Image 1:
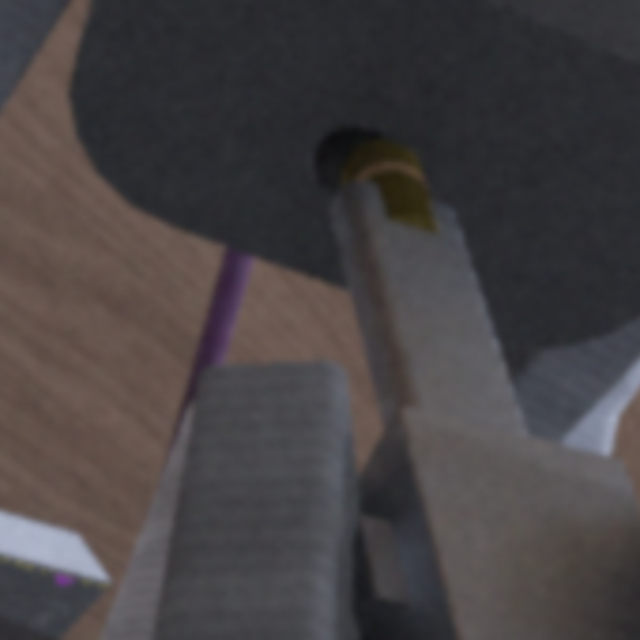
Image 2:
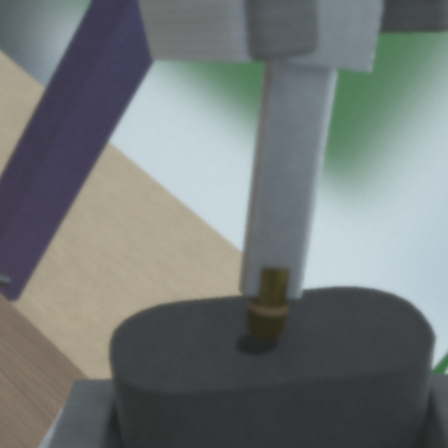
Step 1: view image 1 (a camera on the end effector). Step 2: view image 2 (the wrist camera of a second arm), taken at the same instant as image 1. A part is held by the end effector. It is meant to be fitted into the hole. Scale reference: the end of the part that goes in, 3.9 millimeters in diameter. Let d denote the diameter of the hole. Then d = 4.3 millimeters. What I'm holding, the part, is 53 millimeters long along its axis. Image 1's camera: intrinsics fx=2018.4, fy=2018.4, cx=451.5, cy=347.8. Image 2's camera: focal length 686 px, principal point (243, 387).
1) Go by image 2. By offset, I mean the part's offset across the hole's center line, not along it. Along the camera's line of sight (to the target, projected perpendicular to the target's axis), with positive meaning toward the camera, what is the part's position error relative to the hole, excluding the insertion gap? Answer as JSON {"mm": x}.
{"mm": -1}
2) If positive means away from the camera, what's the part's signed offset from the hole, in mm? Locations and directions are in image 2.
+1 mm
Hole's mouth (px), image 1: (354, 163)
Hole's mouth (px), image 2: (255, 343)
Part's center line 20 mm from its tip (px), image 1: (452, 418)
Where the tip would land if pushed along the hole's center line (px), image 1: (377, 158)
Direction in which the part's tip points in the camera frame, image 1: [-0.19, -0.61, 0.77]
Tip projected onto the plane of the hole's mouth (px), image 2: (263, 338)
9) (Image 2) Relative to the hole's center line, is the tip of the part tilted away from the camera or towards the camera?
Towards
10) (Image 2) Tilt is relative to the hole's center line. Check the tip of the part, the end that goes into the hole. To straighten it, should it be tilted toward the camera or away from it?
Away from it
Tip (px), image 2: (263, 335)
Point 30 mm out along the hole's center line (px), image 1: (330, 596)
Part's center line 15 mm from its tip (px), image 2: (284, 183)
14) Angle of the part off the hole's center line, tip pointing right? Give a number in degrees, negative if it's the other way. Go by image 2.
-8
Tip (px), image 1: (377, 162)
